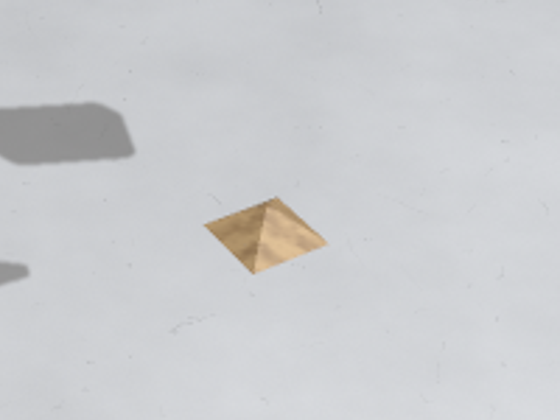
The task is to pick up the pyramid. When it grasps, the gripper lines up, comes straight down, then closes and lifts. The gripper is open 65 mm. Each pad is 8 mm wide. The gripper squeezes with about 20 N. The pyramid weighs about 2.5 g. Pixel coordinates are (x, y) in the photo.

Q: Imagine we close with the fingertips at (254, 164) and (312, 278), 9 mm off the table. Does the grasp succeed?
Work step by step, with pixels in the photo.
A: Way in: clear.
The fingers overlap it by 3 mm from their tips.
They meet a corner or a slope.
That's too steep for friction to hold.
Answer: No
